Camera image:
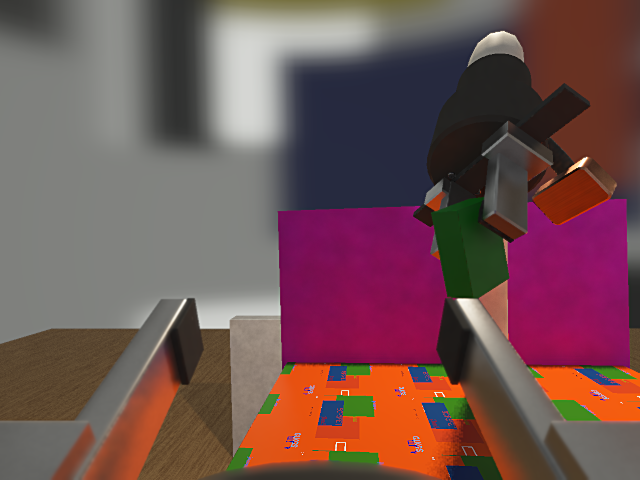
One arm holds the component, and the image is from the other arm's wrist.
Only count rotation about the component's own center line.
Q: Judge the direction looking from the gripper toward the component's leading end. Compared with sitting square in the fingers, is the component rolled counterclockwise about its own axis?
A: yes
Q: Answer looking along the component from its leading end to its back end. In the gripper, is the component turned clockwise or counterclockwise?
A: clockwise
